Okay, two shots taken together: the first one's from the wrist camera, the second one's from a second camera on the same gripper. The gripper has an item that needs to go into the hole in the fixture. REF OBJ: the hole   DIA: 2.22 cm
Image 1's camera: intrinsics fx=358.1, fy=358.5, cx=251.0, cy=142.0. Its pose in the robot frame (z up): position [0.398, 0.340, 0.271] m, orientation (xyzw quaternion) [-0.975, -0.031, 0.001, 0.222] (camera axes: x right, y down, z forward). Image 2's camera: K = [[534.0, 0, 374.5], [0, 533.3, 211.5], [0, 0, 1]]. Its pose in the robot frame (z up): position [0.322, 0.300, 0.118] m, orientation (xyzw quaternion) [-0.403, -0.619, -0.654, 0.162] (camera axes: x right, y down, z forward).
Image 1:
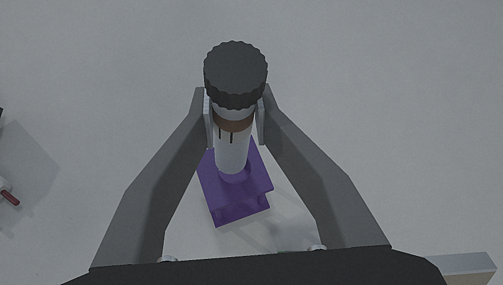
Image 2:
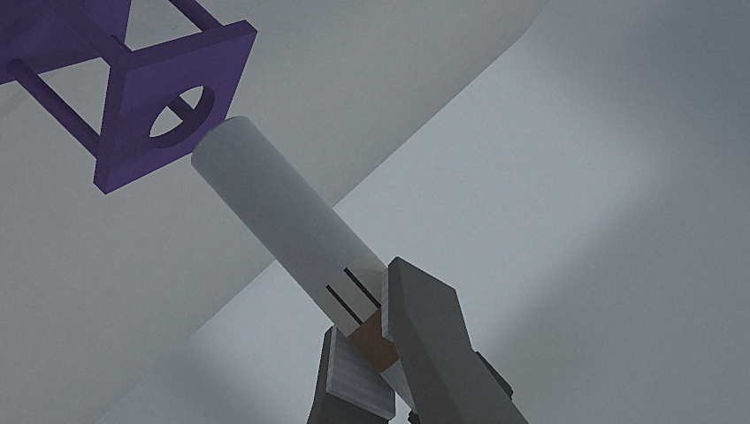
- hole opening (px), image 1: (234, 167)
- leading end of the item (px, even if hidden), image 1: (230, 160)
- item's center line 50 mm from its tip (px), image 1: (232, 124)
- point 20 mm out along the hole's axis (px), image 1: (233, 155)
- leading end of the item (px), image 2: (219, 140)
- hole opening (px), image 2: (183, 118)
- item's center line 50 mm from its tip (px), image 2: (343, 276)
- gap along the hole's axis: 11.6 mm
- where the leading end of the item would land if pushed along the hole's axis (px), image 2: (189, 111)
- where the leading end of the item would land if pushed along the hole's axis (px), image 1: (231, 166)
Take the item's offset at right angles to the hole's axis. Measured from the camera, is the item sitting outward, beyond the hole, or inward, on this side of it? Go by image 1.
Outward
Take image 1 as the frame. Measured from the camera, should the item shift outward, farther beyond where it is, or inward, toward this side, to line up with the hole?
Inward
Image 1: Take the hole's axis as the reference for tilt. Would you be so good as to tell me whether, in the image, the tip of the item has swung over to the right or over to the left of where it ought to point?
It has swung 3.2° over to the left.
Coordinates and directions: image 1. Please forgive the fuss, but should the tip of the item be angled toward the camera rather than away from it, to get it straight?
Yes
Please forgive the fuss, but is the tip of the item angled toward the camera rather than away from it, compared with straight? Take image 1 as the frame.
No
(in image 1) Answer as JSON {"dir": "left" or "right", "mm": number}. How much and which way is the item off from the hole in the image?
{"dir": "left", "mm": 2.1}
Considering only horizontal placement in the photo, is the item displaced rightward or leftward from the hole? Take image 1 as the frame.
It's displaced leftward.
